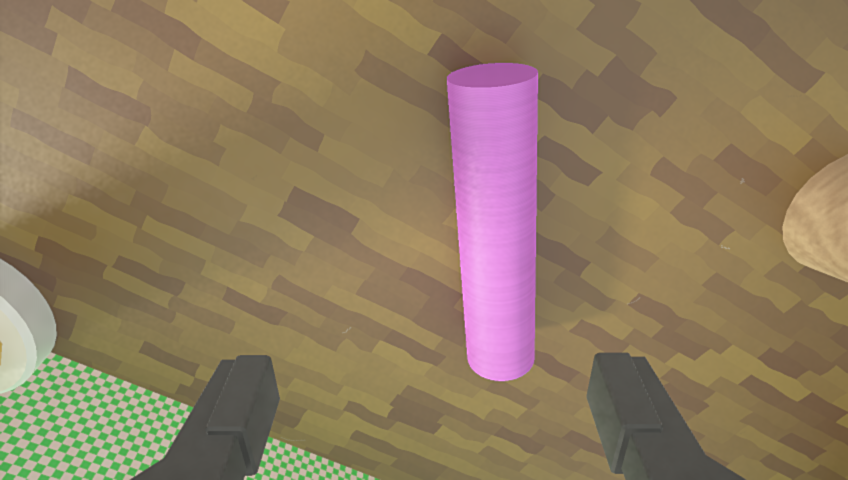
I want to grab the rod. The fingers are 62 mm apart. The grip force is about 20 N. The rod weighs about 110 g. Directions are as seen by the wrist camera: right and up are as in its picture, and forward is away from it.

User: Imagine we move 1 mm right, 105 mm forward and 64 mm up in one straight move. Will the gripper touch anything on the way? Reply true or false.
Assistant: true
